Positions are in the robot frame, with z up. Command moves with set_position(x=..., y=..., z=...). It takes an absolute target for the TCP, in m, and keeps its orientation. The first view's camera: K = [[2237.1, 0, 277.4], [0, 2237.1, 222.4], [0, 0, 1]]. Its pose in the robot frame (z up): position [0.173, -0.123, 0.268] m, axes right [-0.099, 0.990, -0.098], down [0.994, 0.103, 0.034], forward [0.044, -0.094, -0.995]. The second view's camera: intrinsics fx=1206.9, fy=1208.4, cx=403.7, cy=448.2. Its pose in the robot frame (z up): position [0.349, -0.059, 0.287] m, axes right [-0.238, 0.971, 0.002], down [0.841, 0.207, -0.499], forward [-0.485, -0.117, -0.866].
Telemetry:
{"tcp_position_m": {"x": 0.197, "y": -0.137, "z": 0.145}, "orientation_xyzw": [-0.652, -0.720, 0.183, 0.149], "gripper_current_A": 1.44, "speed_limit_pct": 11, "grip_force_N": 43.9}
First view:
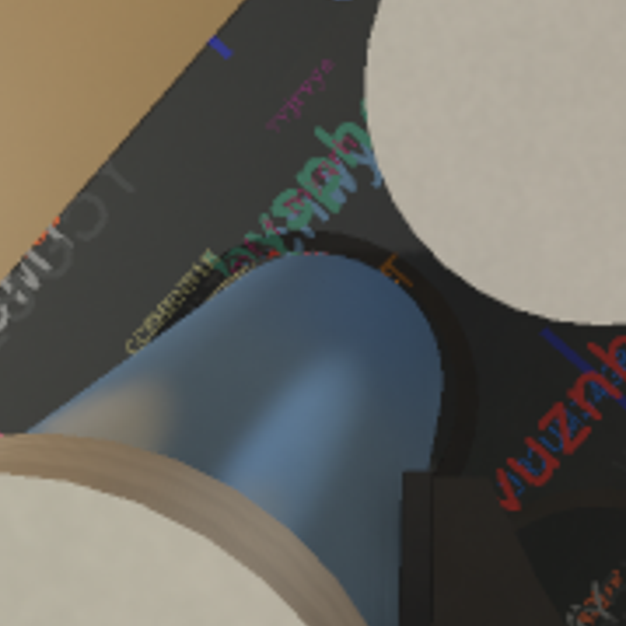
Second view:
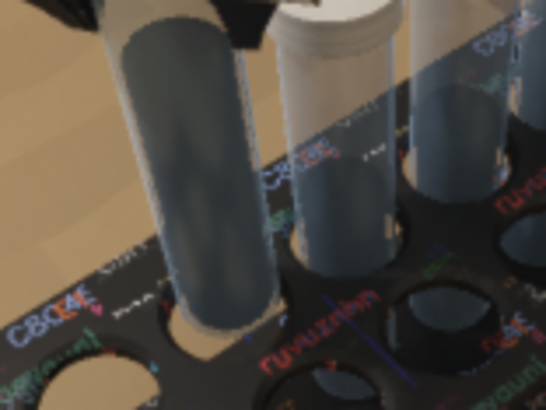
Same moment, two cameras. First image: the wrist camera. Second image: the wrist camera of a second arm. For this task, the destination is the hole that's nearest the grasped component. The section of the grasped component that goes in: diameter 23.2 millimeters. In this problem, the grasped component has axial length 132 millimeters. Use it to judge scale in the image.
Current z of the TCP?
0.145 m

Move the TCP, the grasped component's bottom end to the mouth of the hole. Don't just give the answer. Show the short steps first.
Now at {"x": 0.197, "y": -0.137, "z": 0.145}
Move by {"x": 0.002, "y": 0.000, "z": -0.001}
x: 0.197 + 0.002 = 0.199
y: -0.137 + 0.000 = -0.137
z: 0.145 - 0.001 = 0.144
Answer: set_position(x=0.199, y=-0.137, z=0.144)
